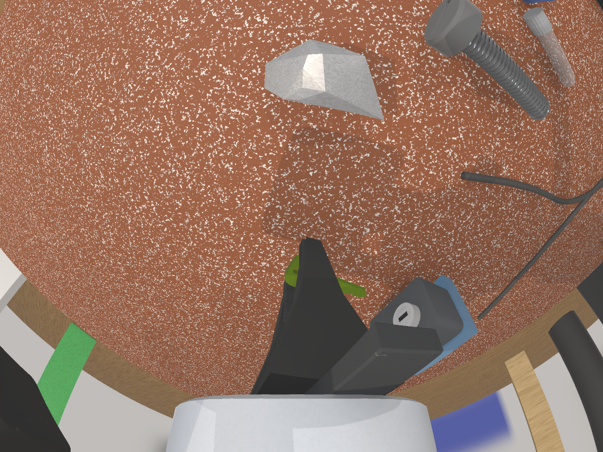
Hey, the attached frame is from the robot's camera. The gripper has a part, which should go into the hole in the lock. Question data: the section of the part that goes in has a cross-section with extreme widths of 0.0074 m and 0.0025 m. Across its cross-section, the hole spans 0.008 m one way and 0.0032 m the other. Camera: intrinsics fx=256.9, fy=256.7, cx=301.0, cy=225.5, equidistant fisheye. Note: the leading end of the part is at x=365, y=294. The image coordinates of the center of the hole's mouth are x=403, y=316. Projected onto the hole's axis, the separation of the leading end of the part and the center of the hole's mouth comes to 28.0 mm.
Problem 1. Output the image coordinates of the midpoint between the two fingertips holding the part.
x=301, y=264
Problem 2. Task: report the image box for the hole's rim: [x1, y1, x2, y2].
[398, 310, 408, 322]
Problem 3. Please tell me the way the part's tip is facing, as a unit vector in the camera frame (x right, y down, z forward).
[0.89, 0.39, 0.25]
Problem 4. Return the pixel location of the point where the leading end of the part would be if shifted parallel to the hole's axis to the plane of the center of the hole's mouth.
x=398, y=306
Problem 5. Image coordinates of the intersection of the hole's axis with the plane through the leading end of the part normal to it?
x=368, y=305
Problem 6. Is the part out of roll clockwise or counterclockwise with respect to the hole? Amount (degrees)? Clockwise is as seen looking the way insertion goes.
Hard to tell from this view: probably between 10° clockwise and 21° counterclockwise. A closer look or another angle would help.
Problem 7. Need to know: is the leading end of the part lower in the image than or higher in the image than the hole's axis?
higher
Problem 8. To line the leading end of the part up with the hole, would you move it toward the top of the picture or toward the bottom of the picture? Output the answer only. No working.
down
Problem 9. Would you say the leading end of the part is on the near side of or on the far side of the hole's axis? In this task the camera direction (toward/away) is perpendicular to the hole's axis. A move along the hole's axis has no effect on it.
far side
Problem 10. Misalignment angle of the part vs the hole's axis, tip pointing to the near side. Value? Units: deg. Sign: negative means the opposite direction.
-1
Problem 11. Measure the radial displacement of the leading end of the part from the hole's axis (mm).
9.5 mm
